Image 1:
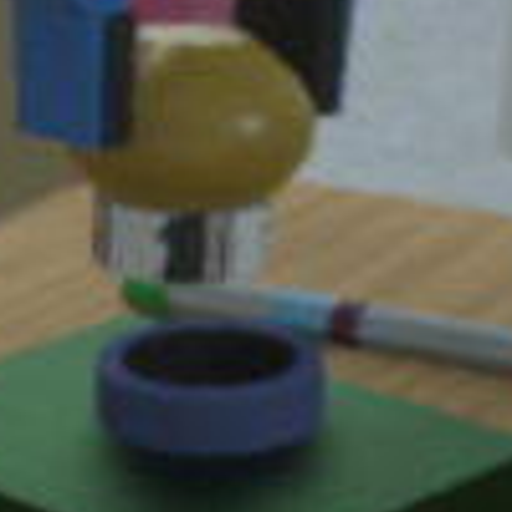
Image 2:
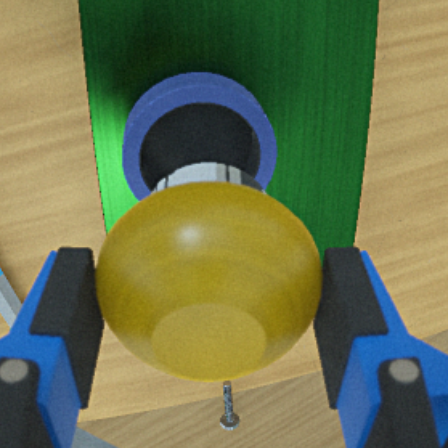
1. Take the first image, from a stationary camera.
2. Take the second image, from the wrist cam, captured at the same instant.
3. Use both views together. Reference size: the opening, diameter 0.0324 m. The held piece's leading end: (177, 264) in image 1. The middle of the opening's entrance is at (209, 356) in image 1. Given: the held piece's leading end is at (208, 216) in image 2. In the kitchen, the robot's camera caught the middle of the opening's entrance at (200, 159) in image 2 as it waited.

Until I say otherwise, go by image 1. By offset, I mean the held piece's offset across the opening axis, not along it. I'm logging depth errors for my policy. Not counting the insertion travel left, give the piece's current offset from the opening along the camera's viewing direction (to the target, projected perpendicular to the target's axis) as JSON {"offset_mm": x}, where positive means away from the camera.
{"offset_mm": 5.1}
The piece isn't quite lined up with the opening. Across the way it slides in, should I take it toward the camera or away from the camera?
toward
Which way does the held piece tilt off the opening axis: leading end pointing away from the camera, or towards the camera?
towards
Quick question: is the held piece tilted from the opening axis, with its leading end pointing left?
yes
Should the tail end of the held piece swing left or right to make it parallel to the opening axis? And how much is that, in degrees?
4° left
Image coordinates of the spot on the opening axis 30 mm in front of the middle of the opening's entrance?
(207, 204)
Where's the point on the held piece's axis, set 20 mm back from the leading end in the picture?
(183, 160)
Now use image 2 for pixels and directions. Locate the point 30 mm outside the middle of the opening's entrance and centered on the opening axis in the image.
(213, 219)
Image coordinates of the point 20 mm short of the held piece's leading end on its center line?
(208, 266)
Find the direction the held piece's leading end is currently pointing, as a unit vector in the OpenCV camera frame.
[0.00, -0.46, 0.89]
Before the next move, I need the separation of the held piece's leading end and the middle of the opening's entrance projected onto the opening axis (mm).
16.7
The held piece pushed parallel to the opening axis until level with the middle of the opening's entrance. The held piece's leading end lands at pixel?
(202, 184)
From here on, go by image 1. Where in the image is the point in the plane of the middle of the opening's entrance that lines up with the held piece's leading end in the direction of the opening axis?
(178, 347)
